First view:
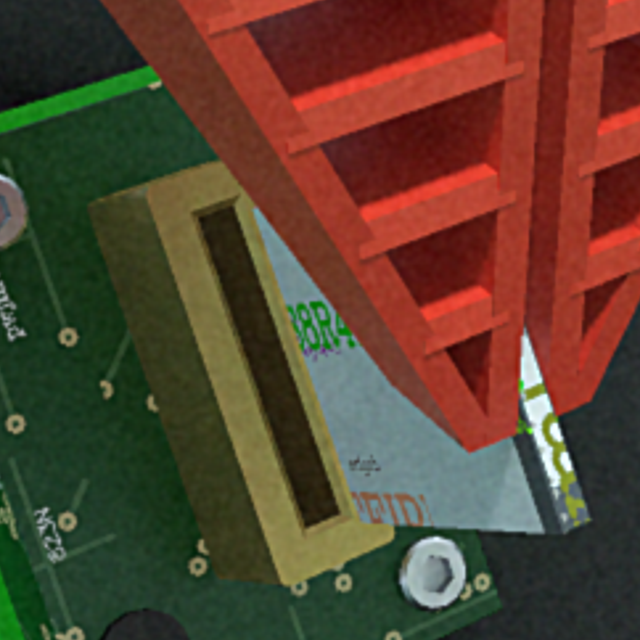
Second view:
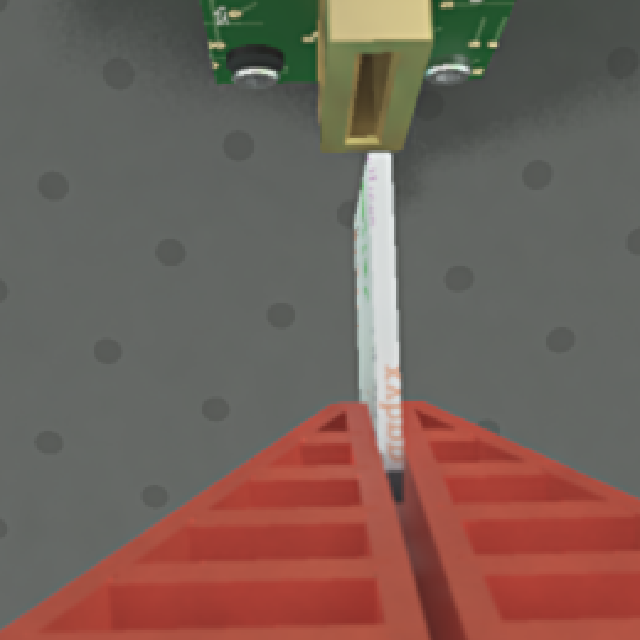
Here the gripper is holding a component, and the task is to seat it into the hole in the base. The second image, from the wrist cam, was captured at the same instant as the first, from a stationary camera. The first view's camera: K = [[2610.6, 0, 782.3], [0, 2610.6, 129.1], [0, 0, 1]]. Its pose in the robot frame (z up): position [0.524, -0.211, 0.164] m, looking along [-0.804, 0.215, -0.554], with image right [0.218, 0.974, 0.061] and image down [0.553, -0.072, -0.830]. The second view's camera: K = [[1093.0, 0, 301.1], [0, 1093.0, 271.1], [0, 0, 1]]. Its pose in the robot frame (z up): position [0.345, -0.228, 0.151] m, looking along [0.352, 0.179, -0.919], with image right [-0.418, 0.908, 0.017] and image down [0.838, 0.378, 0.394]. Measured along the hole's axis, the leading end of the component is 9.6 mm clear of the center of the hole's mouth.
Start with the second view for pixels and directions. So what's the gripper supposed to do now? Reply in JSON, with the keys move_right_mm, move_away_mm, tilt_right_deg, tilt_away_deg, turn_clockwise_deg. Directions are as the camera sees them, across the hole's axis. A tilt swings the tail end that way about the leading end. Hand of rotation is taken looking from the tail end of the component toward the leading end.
{"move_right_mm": 0.2, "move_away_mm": 0.2, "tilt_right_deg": 0, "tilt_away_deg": 0, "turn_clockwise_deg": 0}
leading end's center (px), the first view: (318, 361)
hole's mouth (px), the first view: (272, 366)
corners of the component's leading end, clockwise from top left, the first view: (251, 209), (277, 200), (384, 511), (359, 522)
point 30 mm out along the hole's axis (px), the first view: (443, 353)
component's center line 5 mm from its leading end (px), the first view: (346, 359)
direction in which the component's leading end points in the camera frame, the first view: [-0.53, 0.10, 0.84]
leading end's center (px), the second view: (370, 189)
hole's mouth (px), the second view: (369, 103)
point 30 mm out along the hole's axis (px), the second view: (380, 386)
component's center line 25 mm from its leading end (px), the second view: (379, 431)
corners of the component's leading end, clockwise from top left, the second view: (368, 152), (390, 152), (373, 219), (354, 219)
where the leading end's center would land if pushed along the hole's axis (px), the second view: (367, 102)
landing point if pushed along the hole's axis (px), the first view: (269, 365)
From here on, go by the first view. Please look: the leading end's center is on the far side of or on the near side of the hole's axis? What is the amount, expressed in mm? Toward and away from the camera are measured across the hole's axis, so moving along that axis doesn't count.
near side, 0.3 mm
